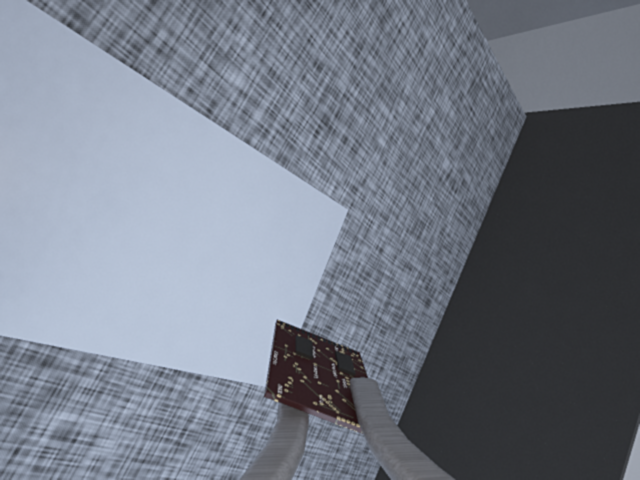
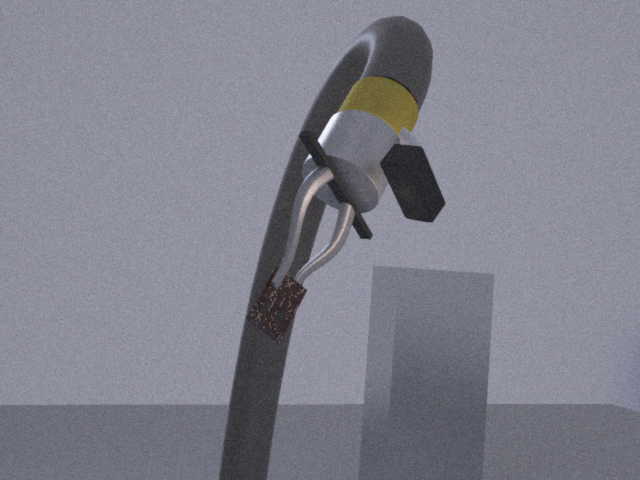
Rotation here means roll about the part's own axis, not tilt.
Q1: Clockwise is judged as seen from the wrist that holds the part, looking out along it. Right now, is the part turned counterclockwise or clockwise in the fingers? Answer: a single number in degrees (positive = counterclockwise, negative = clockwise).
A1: -24
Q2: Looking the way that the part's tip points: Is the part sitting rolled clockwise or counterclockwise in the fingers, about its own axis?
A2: clockwise
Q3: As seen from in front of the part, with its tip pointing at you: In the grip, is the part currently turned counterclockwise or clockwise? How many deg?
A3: 24° counterclockwise
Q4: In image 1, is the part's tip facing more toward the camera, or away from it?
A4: away
